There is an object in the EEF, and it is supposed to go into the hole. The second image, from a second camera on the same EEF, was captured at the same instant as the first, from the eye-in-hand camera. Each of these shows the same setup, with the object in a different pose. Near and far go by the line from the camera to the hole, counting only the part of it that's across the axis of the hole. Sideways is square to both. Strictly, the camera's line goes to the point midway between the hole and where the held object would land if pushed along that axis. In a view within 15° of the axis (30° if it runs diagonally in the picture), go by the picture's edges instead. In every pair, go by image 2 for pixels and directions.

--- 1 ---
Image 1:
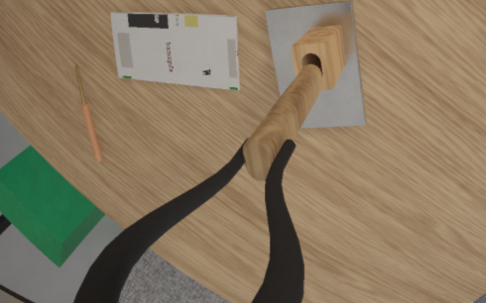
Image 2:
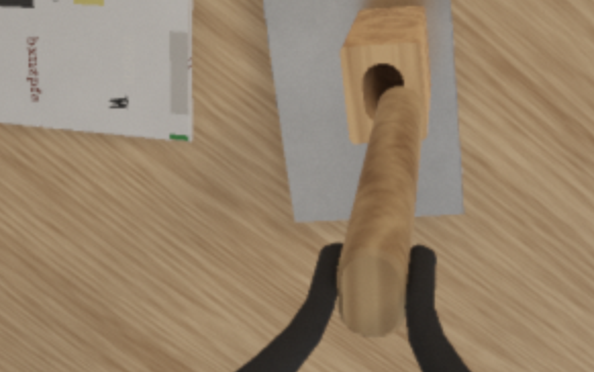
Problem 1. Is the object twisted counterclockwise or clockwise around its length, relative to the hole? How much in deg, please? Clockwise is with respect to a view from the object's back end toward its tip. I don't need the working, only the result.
clockwise, 5 deg
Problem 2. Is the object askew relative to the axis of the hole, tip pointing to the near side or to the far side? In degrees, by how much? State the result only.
0 deg
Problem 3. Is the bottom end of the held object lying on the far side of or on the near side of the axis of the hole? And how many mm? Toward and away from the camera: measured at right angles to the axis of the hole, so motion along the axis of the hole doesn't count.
near side, 3 mm
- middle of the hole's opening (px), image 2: x=384, y=94
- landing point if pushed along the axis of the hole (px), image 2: x=405, y=89

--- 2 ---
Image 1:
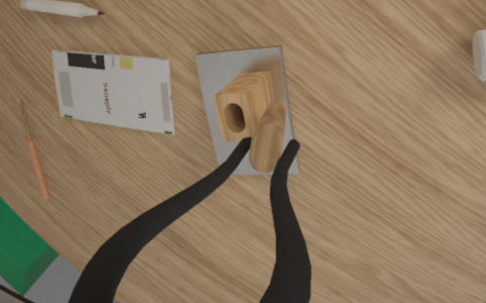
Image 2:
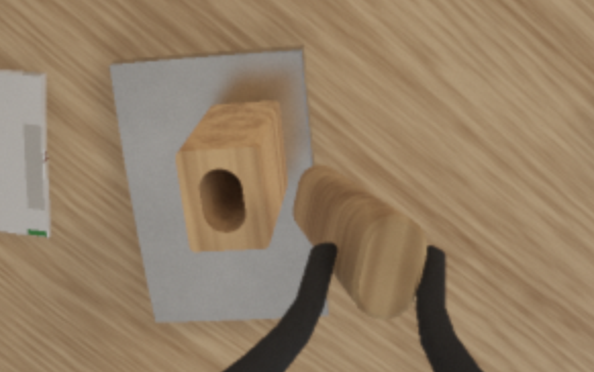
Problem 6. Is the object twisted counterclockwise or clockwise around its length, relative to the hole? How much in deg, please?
clockwise, 19 deg
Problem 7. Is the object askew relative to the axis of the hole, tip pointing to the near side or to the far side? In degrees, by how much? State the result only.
far side, 18 deg
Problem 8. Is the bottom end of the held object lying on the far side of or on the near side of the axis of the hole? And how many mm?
near side, 11 mm
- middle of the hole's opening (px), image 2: x=222, y=201
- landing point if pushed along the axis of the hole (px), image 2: x=317, y=194

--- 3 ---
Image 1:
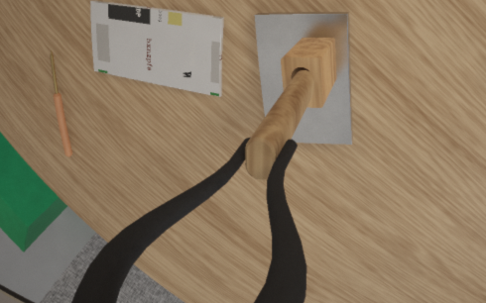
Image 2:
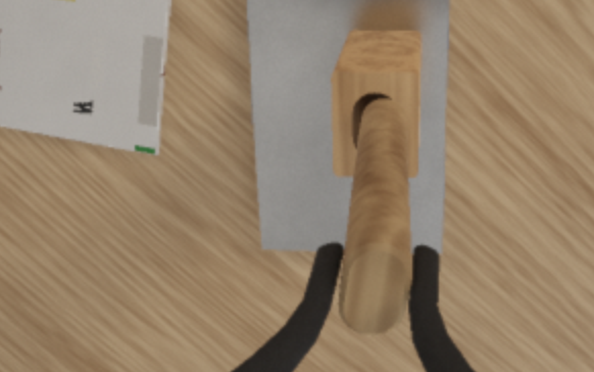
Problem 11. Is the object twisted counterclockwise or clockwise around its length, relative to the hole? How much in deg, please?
clockwise, 10 deg
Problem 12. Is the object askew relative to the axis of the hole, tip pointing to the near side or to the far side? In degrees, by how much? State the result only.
far side, 2 deg
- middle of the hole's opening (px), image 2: x=375, y=126
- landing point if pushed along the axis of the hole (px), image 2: x=382, y=127

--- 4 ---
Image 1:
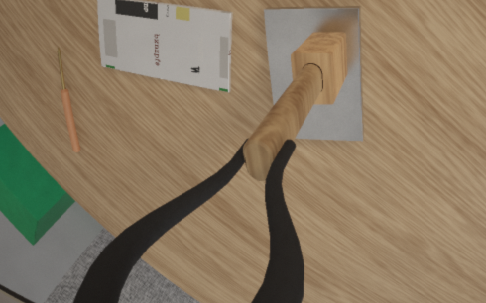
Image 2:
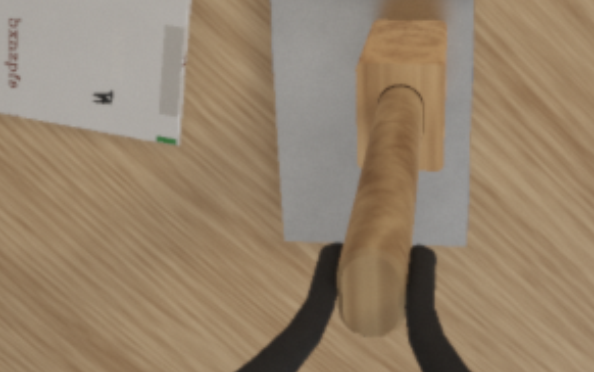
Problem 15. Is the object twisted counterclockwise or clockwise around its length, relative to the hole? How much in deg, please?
0 deg
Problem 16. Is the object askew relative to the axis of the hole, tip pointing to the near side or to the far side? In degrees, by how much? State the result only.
0 deg
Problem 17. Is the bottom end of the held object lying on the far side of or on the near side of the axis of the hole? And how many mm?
0 mm
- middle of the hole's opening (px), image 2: x=400, y=118
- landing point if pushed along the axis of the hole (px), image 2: x=400, y=118

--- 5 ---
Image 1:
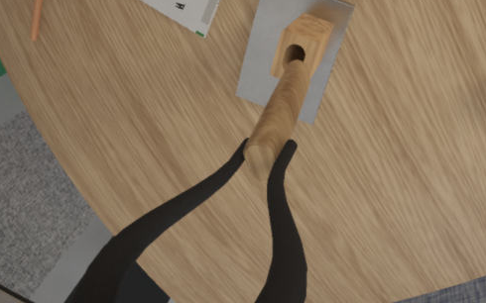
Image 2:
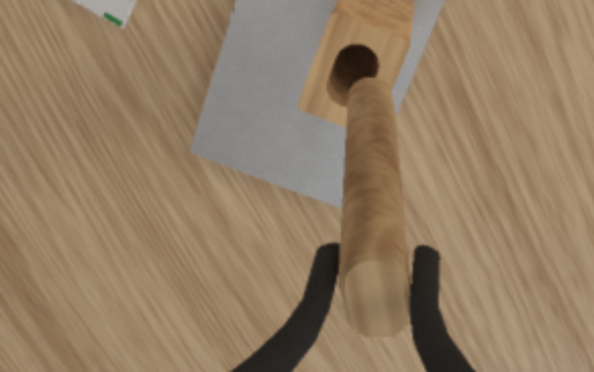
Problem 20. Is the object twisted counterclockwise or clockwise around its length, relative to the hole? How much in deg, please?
counterclockwise, 29 deg
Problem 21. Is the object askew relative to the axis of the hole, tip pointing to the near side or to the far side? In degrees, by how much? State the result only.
near side, 1 deg
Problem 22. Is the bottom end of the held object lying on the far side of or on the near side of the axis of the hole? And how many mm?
far side, 3 mm
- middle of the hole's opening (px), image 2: x=352, y=76
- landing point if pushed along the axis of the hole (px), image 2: x=375, y=92

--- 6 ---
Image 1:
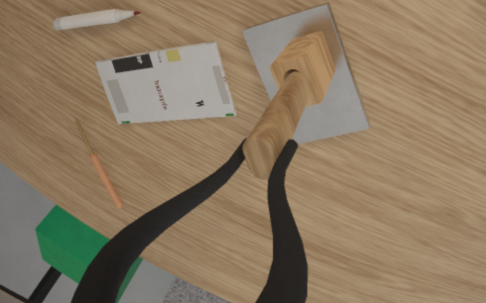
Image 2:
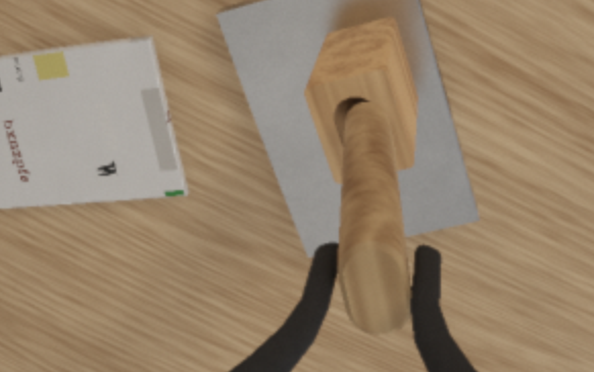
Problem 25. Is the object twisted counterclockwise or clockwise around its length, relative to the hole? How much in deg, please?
clockwise, 6 deg
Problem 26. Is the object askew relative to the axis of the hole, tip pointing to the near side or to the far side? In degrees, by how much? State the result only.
far side, 8 deg
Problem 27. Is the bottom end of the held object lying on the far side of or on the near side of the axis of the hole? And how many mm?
near side, 1 mm
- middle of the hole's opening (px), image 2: x=359, y=128
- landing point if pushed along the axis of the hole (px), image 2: x=371, y=126
